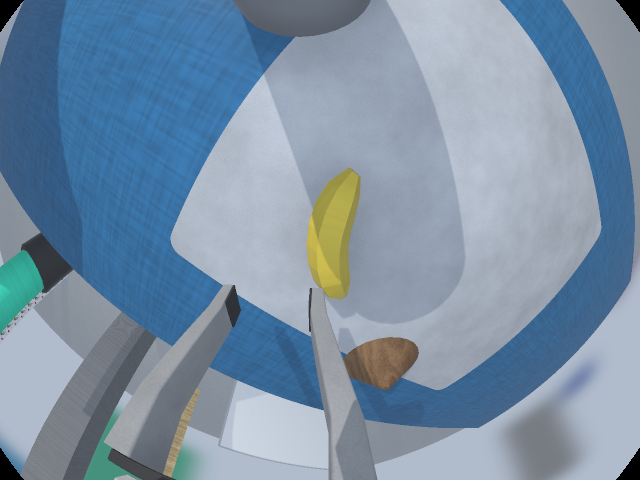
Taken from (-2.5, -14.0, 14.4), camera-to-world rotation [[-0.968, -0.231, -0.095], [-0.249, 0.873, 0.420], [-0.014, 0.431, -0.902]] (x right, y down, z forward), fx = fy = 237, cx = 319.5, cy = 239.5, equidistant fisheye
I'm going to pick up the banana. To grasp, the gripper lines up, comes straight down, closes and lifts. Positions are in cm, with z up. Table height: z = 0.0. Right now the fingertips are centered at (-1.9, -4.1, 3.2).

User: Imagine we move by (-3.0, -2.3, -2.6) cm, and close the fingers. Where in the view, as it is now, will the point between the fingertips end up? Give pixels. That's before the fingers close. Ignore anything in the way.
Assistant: (328, 259)

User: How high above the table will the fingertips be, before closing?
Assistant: 0.6 cm

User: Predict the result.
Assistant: It's held firmly, and lifts cleanly.
